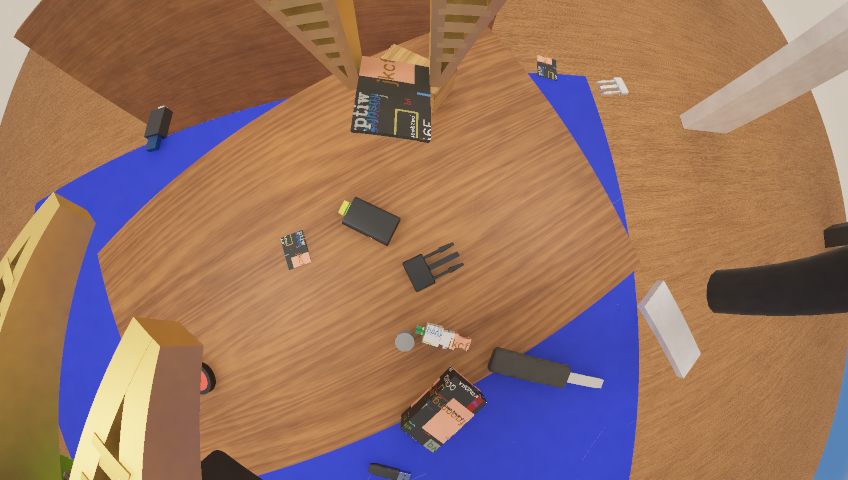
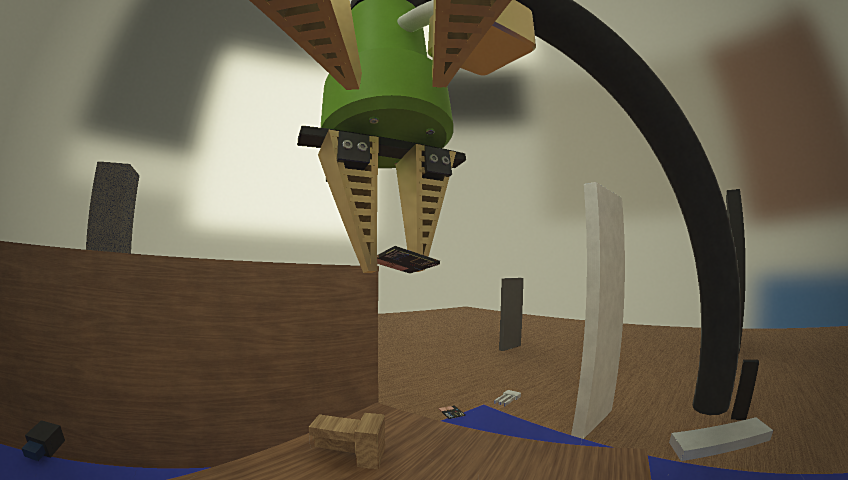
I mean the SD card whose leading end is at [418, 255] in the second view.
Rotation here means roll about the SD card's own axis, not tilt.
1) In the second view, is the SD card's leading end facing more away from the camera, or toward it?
toward
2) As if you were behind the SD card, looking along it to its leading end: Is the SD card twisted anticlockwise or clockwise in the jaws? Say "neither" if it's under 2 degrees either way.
anticlockwise
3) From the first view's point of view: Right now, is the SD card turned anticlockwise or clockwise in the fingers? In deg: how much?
clockwise, 16 degrees
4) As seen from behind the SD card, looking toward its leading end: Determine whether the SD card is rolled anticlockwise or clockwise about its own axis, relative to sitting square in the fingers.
anticlockwise
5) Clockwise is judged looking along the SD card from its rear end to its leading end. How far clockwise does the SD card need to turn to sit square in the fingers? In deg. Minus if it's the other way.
16
